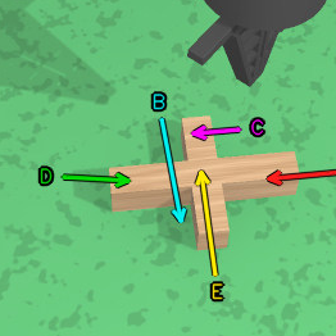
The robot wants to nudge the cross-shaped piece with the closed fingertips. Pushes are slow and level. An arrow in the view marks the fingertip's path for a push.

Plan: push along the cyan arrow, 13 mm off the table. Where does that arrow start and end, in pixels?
From (161, 119) to (180, 220)

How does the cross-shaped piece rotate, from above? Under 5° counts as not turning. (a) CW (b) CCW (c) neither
b
